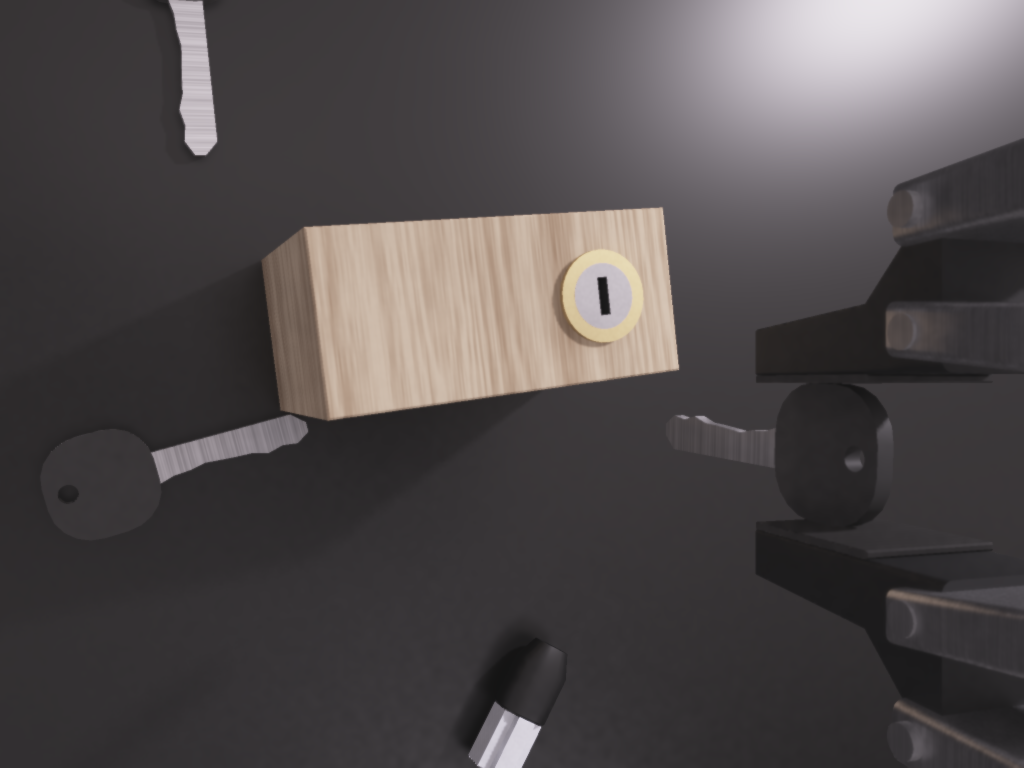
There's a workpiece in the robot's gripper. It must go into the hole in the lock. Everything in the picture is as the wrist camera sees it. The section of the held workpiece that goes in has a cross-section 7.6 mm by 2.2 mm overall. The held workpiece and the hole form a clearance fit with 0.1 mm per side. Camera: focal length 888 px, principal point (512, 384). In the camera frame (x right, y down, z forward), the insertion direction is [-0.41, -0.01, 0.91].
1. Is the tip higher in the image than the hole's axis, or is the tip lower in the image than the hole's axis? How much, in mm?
27.8 mm lower

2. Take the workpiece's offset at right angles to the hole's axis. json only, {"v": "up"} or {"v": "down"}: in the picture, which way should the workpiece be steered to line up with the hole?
{"v": "up"}

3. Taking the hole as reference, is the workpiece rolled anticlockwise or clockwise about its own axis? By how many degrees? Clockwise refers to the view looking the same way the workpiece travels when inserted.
7 degrees clockwise

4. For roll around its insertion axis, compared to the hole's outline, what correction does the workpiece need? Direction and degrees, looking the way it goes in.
Counterclockwise 7°

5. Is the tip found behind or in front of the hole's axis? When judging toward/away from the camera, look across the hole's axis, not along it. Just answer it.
Behind

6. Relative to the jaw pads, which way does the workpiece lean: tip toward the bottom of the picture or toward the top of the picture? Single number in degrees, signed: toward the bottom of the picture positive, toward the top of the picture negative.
-2

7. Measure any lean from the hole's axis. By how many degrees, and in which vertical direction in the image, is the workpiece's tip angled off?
2° up

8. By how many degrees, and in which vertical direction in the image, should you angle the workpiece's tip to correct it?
2° down

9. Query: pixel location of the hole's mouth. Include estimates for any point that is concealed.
(603, 295)

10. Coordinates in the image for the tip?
(670, 428)

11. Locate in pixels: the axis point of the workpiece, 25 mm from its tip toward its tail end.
(749, 441)

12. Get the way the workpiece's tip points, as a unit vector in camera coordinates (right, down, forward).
[-0.41, -0.04, 0.91]

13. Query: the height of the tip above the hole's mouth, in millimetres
5.4

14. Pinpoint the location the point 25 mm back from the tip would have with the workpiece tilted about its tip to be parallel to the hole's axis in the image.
(749, 436)

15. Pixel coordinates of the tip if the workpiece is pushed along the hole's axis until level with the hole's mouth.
(655, 427)
